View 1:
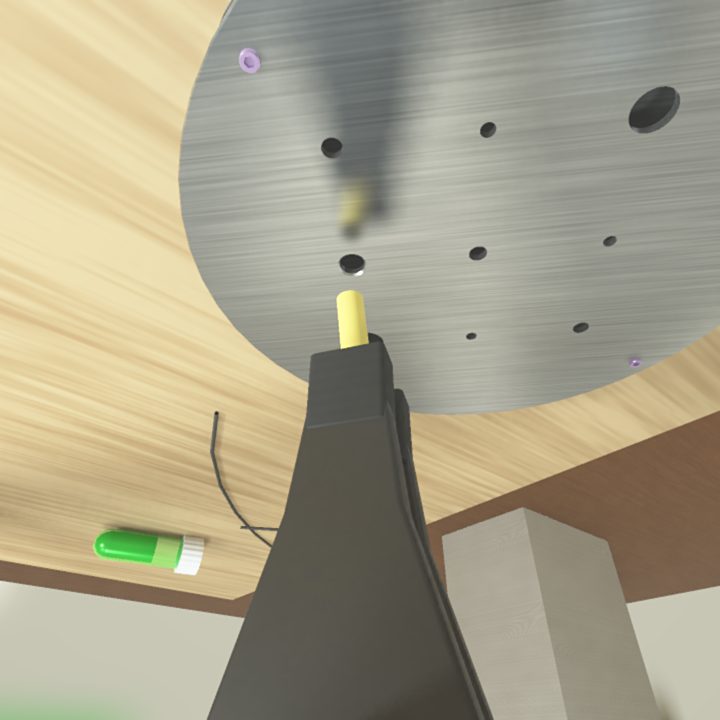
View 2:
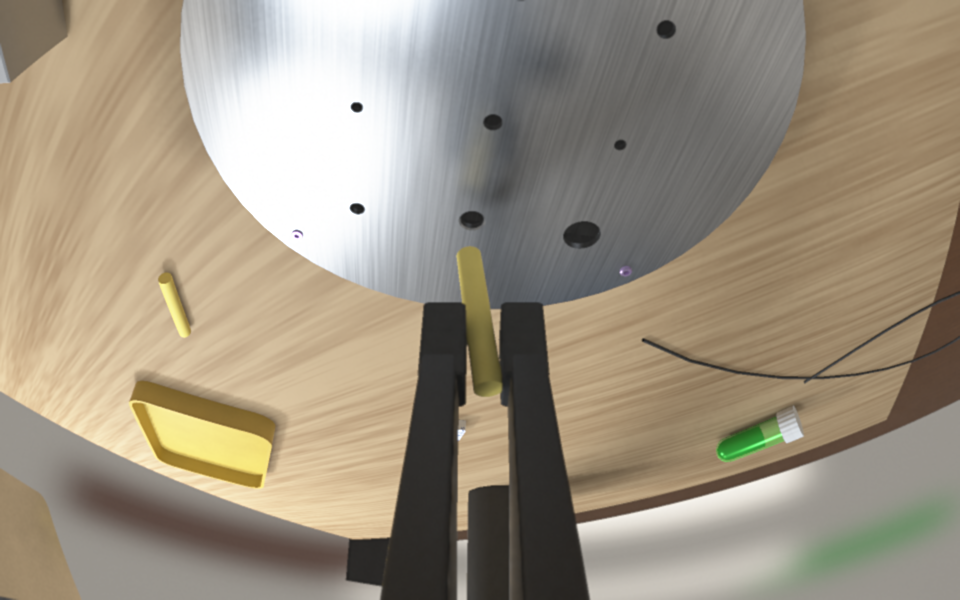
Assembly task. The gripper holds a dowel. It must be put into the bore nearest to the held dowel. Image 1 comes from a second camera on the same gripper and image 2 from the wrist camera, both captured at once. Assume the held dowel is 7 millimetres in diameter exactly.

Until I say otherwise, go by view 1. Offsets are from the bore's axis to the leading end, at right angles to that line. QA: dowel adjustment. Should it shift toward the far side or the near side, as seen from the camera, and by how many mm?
Far side, 0.7 mm
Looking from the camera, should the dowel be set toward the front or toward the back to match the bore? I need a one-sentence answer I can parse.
It should be set toward the back.
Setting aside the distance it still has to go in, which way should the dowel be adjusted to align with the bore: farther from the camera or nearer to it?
Farther
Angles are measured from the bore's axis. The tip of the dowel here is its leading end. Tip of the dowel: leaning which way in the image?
Left
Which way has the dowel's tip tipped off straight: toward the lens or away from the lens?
Toward the lens, by 5°.
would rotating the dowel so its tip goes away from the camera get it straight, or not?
yes
